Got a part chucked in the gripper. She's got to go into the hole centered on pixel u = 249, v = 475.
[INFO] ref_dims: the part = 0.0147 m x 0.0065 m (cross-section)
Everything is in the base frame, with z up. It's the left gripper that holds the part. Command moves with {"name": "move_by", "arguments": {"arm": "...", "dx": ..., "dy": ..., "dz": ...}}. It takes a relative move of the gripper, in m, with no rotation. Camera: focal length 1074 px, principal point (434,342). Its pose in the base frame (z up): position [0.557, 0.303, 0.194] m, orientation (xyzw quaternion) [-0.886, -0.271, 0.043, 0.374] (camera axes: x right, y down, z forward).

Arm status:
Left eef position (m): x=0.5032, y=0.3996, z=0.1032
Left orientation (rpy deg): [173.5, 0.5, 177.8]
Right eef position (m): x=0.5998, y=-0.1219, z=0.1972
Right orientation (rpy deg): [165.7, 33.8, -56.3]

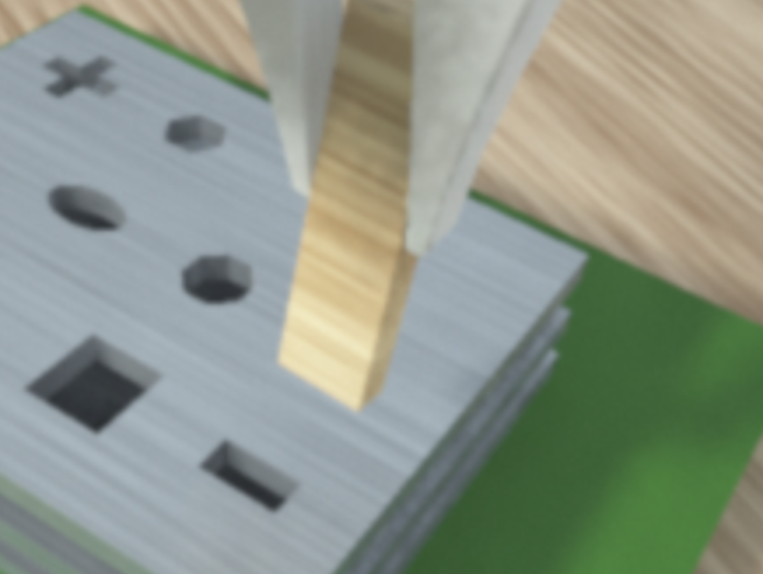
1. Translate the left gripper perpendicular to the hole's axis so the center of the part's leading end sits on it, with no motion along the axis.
{"name": "move_by", "arguments": {"arm": "left", "dx": -0.0083, "dy": -0.0083, "dz": 0.0000}}
